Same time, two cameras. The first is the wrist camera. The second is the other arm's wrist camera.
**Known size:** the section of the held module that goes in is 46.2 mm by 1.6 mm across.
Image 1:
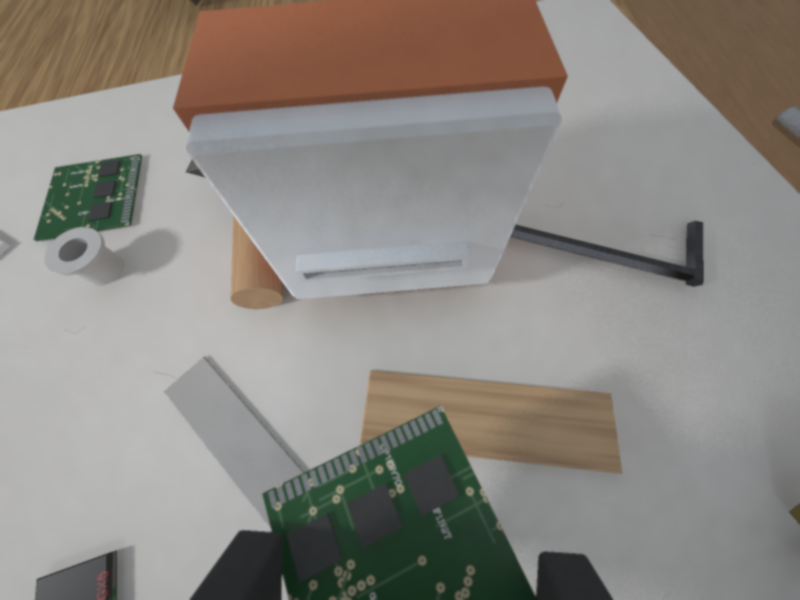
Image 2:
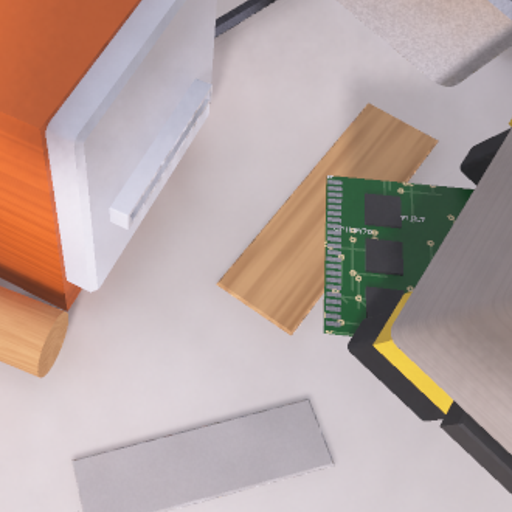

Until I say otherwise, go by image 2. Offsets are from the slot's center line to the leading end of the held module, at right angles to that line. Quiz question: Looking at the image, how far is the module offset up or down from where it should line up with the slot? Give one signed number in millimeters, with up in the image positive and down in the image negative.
-7.4 mm
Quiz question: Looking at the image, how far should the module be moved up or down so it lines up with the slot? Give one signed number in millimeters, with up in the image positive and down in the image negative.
+7.4 mm
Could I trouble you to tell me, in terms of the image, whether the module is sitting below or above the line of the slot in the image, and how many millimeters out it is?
Below, 7.4 mm
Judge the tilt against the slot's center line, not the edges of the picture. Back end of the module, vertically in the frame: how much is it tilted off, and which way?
18°, up
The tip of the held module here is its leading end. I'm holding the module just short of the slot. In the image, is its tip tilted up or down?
Down
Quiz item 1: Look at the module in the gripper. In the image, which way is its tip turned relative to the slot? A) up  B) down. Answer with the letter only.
B
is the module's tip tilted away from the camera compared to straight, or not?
no
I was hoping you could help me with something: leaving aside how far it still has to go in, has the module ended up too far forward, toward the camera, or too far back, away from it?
forward
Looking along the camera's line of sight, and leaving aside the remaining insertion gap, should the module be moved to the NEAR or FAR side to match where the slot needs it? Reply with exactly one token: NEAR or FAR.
FAR
